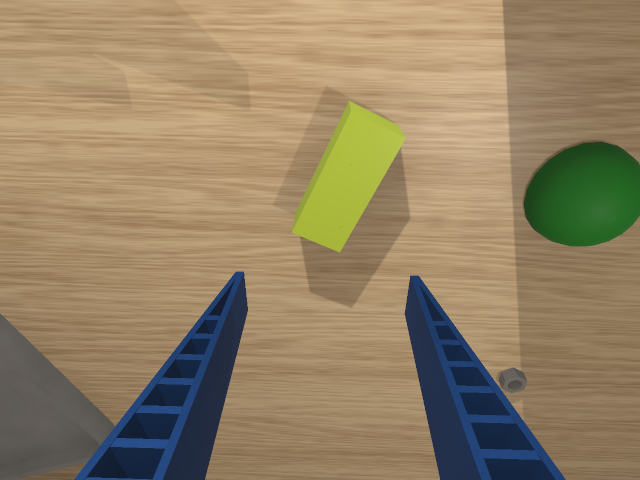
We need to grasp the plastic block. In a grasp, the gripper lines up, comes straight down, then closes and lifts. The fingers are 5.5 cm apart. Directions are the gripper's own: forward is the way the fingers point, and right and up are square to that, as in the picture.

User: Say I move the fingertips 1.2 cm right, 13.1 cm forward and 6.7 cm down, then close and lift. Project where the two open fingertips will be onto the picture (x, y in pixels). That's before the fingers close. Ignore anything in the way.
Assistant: (305, 254) and (382, 256)

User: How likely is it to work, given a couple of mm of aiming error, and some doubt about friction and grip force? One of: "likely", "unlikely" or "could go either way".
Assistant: unlikely

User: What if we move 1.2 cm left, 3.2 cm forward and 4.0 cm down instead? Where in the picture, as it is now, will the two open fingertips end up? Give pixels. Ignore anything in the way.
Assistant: (240, 318) and (358, 321)

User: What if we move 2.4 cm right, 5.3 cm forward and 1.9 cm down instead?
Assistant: (319, 256) and (433, 258)

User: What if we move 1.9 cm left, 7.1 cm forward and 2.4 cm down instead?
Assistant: (239, 244) and (343, 246)

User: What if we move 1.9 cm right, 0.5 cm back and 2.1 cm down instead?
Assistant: (302, 348) and (457, 352)

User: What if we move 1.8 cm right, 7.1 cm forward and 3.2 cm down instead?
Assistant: (309, 259) and (411, 261)

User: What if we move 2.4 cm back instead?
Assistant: (230, 341) and (421, 346)

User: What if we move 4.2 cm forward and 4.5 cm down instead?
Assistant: (270, 311) and (382, 314)

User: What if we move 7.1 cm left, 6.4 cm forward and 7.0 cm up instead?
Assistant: (82, 48) and (220, 50)
